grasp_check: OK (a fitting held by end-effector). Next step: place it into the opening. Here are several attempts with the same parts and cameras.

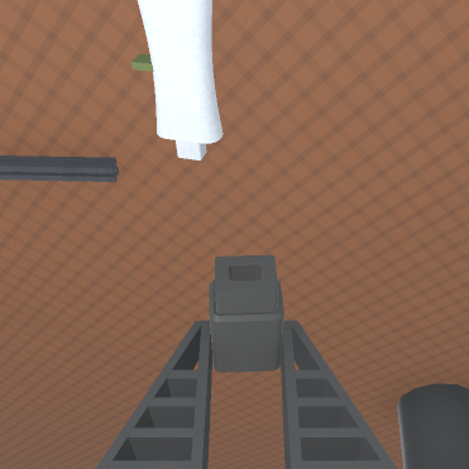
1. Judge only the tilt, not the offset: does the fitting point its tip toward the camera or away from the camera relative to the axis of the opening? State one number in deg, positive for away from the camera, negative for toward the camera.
2

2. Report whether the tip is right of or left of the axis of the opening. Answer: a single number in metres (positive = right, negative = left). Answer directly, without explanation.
-0.0100
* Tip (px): (192, 154)

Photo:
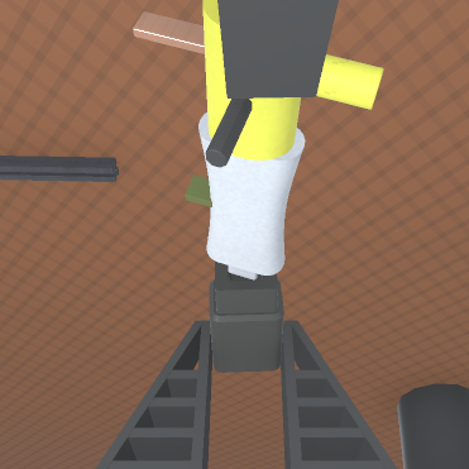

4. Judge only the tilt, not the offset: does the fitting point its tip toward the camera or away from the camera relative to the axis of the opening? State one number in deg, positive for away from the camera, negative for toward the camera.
17

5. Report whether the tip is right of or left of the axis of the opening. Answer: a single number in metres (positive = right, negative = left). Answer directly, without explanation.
-0.0002
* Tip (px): (244, 268)

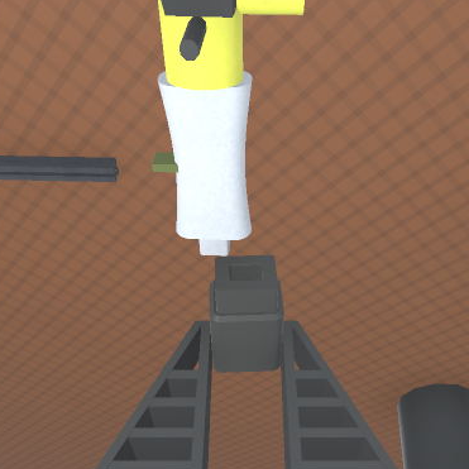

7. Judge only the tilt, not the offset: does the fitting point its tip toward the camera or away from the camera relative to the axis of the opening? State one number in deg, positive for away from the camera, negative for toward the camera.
0

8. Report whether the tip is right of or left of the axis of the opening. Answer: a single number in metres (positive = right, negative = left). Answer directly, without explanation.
-0.0060
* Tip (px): (215, 249)

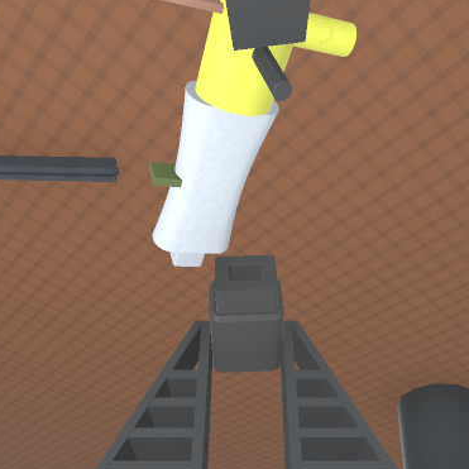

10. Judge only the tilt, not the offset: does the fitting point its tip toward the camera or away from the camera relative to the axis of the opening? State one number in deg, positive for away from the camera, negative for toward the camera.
4

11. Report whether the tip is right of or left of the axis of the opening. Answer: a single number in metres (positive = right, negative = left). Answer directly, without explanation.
-0.0117
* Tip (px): (185, 259)

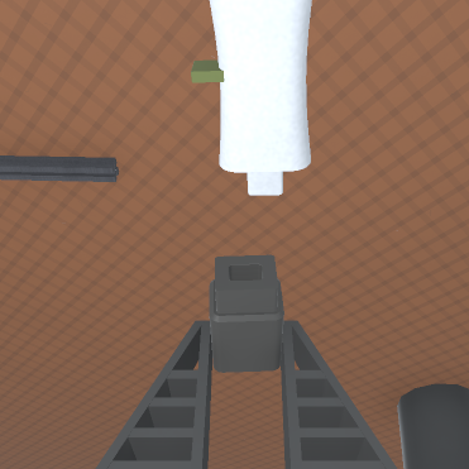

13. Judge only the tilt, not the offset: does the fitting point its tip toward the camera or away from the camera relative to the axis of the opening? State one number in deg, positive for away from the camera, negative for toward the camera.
-1

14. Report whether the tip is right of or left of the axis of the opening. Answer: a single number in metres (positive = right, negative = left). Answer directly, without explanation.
0.0035
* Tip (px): (265, 189)

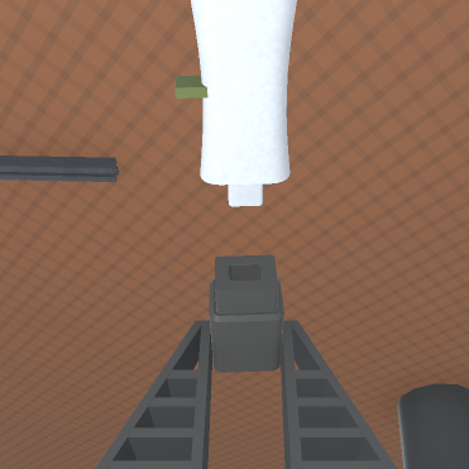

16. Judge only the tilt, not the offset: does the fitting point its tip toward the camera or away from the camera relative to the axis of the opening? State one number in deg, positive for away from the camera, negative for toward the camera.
0

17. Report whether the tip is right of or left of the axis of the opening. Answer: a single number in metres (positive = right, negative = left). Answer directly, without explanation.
0.0000
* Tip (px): (245, 200)

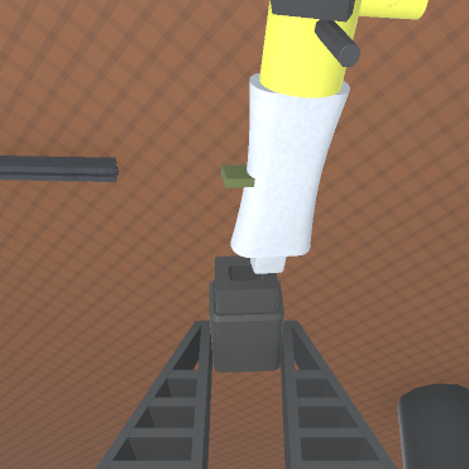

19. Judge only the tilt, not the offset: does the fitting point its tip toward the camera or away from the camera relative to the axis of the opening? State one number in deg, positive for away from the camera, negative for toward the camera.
-1

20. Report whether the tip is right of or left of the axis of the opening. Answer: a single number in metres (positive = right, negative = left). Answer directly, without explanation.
0.0040
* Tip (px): (266, 266)
